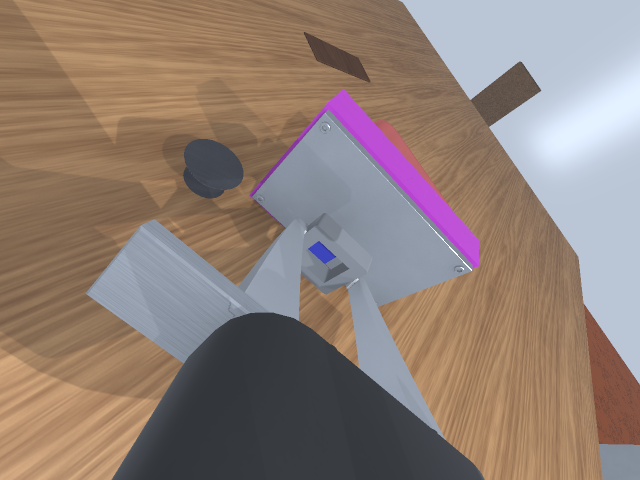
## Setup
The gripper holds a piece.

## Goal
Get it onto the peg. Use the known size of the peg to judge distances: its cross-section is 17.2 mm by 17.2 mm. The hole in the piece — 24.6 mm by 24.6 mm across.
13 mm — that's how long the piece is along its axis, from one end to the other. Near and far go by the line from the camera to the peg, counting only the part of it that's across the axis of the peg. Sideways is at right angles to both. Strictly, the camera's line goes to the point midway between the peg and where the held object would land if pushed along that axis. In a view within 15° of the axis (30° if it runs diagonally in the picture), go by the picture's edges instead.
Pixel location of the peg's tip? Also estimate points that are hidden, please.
(318, 253)
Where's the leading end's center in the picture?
(328, 249)
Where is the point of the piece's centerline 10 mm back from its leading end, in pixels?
(323, 260)
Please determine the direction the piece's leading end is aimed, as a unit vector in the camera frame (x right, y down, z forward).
[0.36, -0.62, 0.69]
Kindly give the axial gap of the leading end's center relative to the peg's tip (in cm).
0.48 cm
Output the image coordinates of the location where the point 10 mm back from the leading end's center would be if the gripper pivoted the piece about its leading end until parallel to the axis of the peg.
(323, 260)
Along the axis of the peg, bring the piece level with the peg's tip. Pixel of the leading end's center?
(331, 245)
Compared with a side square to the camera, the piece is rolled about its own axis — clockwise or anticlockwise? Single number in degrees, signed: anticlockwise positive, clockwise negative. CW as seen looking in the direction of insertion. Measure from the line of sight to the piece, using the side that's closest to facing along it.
-20
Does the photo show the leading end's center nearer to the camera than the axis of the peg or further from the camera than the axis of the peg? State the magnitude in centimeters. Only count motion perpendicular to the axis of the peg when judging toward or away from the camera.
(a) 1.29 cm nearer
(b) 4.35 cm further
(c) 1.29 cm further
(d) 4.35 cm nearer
a
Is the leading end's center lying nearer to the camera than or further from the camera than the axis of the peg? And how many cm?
Nearer, 1.29 cm
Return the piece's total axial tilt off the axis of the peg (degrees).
0°
